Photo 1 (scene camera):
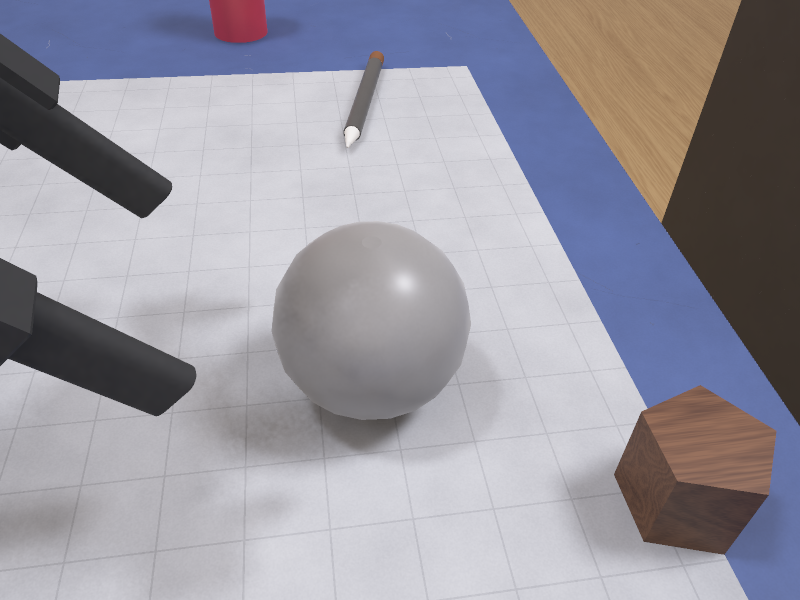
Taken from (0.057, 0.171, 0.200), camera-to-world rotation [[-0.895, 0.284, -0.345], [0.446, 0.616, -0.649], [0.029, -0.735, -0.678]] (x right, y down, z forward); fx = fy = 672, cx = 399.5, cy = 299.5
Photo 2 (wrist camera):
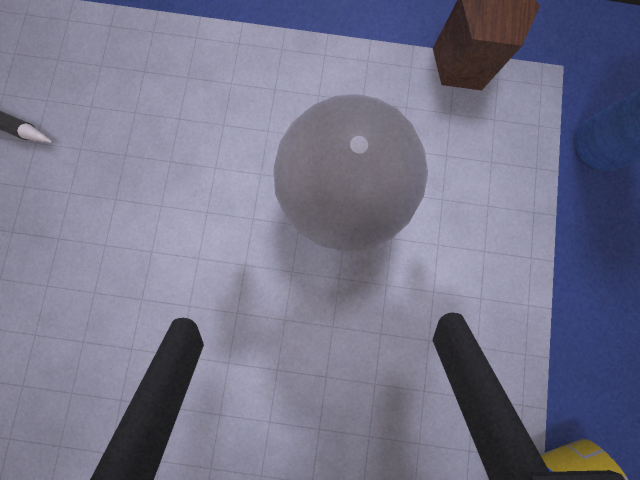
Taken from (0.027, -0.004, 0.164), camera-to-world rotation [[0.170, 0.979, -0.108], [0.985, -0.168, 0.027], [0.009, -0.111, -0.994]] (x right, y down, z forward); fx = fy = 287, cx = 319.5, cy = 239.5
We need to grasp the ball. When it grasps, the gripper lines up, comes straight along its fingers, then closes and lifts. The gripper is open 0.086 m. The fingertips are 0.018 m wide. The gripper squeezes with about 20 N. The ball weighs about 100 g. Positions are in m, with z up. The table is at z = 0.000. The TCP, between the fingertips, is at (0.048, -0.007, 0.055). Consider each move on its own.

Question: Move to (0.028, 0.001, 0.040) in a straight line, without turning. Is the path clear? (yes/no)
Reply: yes

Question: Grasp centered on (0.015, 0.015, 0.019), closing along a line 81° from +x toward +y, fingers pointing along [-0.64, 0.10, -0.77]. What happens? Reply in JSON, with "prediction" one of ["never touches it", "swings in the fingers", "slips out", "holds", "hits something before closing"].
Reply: {"prediction": "slips out"}

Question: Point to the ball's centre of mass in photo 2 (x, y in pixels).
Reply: (348, 177)
